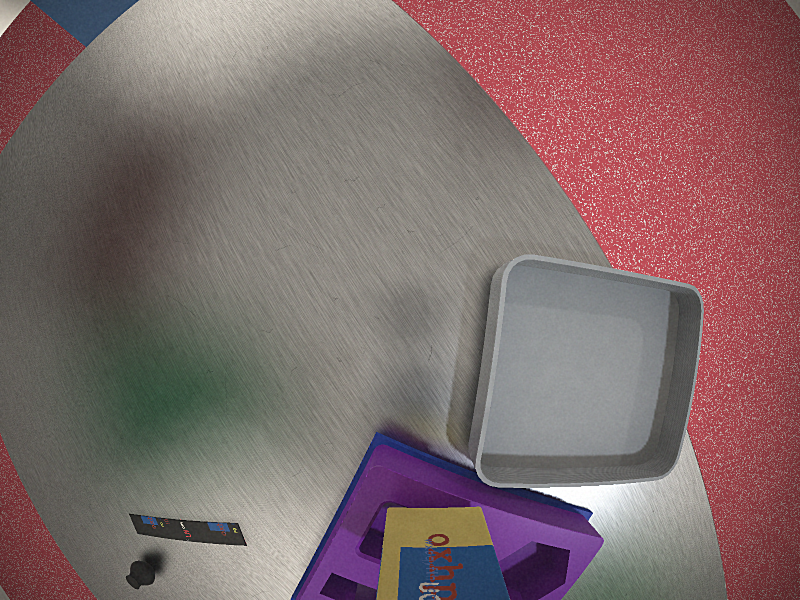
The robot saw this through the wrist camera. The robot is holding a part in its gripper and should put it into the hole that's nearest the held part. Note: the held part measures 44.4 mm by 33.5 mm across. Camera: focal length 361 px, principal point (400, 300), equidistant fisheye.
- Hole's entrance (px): (413, 545)
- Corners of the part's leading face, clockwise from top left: (388, 507), (480, 506), (474, 556), (388, 557)
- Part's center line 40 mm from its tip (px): (437, 590)
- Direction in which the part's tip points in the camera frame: [0.03, -0.01, 1.00]
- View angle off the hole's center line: 37°
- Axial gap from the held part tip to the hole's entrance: 6.4 mm
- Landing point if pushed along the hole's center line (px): (432, 527)
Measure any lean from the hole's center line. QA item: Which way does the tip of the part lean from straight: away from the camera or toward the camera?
The tip leans 3° toward the camera.
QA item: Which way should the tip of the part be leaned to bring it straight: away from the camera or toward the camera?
The tip should be leaned 3° away from the camera.
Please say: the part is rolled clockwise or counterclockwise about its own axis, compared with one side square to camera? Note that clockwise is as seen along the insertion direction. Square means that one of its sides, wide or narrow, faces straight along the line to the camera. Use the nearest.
Clockwise
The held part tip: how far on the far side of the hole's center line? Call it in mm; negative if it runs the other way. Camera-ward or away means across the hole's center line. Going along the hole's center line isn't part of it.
-11.0
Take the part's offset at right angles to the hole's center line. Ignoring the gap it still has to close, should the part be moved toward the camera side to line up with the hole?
No
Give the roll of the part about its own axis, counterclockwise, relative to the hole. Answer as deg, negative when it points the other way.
24
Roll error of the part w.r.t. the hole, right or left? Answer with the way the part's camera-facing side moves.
Left
